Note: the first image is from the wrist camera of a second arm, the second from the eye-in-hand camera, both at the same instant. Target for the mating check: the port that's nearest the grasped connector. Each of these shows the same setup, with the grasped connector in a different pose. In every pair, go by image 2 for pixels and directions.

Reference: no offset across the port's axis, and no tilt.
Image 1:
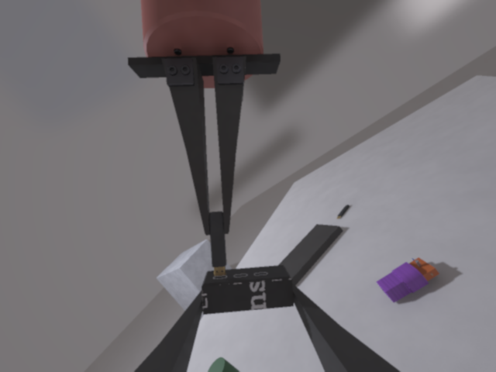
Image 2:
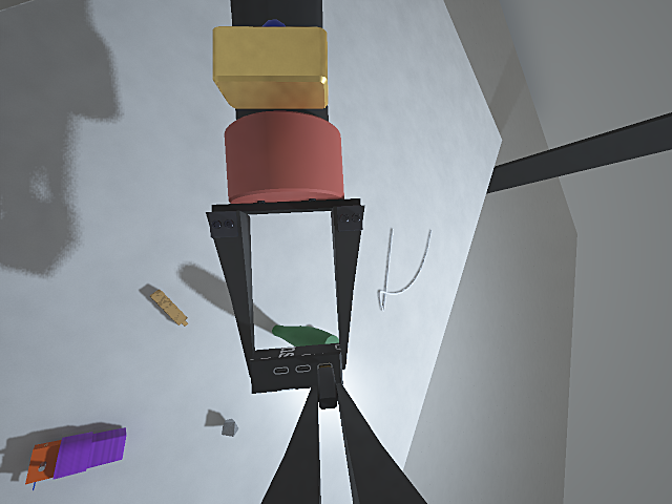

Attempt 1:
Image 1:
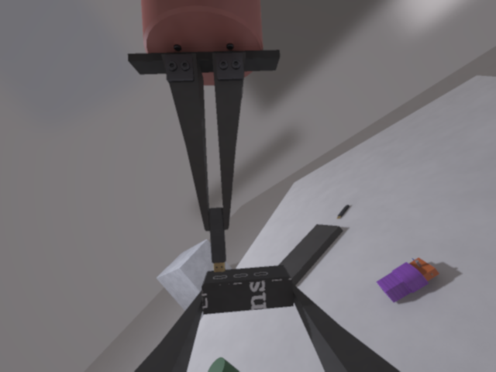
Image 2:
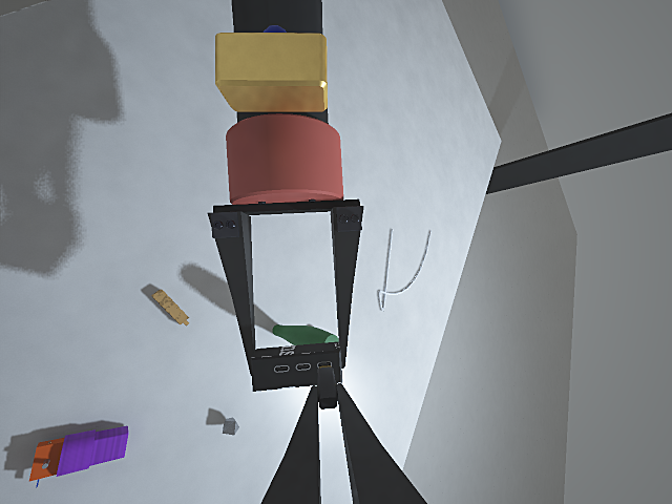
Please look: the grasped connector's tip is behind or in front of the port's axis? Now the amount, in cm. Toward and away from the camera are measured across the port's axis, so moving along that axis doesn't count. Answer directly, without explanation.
0.01 cm behind

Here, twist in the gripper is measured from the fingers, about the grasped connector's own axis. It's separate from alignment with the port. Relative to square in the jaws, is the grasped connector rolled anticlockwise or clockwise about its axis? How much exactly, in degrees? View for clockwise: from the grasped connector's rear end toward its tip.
0°

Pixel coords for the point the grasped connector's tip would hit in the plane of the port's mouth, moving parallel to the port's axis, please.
(324, 365)
